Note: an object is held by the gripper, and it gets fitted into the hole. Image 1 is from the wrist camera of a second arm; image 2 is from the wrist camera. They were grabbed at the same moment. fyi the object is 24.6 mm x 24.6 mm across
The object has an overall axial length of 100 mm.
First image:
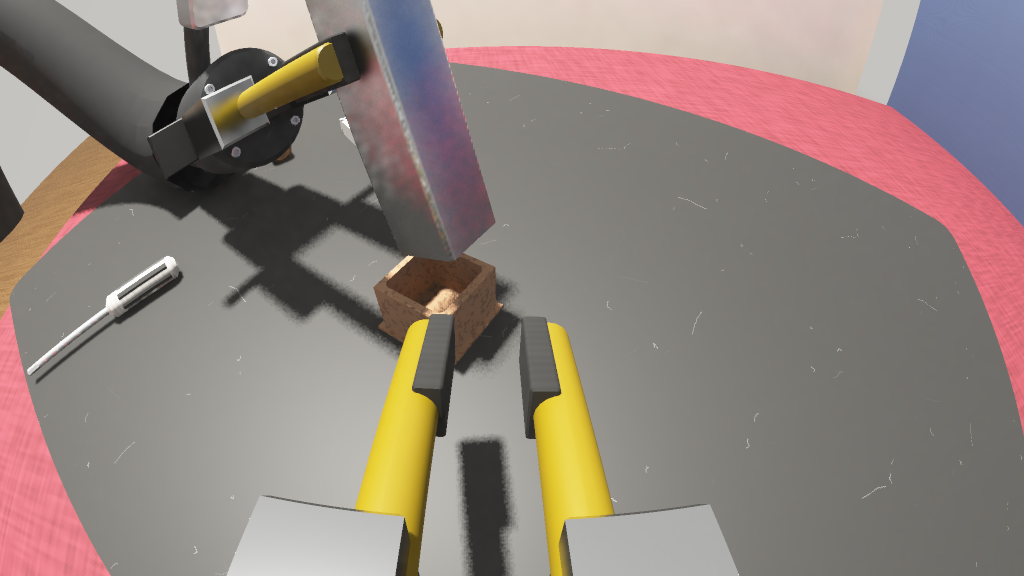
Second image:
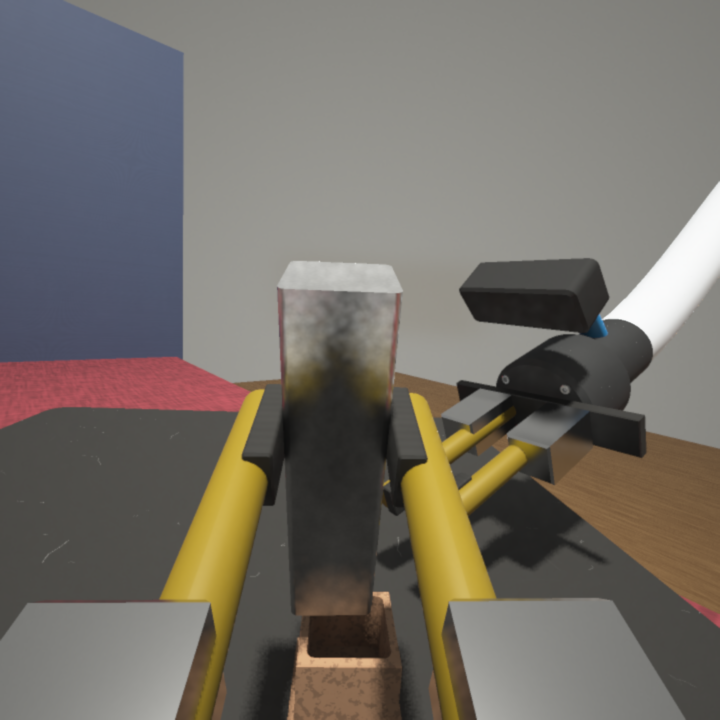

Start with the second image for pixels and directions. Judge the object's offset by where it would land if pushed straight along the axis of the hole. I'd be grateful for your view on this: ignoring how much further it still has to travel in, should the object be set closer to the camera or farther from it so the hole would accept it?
closer

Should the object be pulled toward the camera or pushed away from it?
pulled

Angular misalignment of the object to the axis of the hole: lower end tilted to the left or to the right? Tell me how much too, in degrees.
0.7 degrees right

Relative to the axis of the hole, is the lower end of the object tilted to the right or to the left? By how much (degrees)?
0.7 degrees right

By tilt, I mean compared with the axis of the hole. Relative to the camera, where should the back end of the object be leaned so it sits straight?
Away from the camera

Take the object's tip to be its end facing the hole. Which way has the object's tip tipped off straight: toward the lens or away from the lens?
Away from the lens, by 18.1°.
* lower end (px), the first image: (447, 237)
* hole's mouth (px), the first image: (434, 276)
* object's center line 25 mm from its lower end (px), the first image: (423, 168)
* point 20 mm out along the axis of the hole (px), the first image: (427, 231)
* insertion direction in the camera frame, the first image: [-0.02, 0.69, 0.73]
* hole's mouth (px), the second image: (348, 623)
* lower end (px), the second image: (332, 577)
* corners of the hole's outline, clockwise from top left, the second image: (311, 595), (382, 596), (391, 658), (306, 657)
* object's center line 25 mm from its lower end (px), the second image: (333, 522)
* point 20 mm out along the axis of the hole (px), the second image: (351, 568)
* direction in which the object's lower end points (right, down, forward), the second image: [-0.05, 0.90, 0.44]
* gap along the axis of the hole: 14.4 mm
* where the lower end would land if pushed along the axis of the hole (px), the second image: (329, 616)
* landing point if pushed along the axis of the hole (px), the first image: (451, 268)

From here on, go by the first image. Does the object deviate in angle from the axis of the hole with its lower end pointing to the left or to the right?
right
